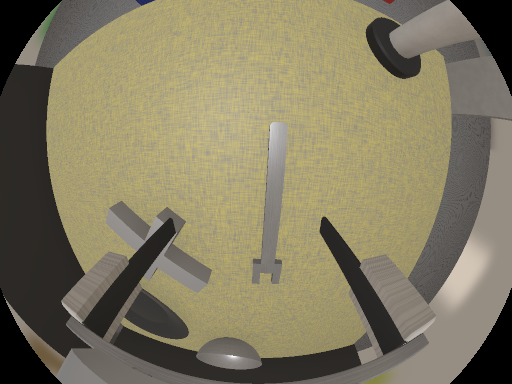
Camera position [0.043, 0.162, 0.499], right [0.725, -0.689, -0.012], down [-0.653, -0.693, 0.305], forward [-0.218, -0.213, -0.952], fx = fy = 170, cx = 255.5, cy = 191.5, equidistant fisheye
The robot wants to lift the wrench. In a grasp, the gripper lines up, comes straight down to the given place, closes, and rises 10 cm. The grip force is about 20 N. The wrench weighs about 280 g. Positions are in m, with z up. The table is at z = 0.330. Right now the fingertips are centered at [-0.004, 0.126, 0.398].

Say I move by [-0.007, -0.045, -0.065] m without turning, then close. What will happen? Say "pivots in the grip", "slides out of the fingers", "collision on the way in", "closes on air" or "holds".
holds

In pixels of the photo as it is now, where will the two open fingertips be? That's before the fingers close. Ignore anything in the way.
[226, 228] and [318, 226]

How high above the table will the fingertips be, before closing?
0.003 m

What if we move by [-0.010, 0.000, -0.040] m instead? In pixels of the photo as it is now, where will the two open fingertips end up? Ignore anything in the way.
[186, 212] and [297, 211]

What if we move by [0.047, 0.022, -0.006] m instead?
[193, 157] and [349, 156]

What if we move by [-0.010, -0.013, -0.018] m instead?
[188, 232] and [312, 232]

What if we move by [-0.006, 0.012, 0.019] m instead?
[146, 231] and [312, 234]
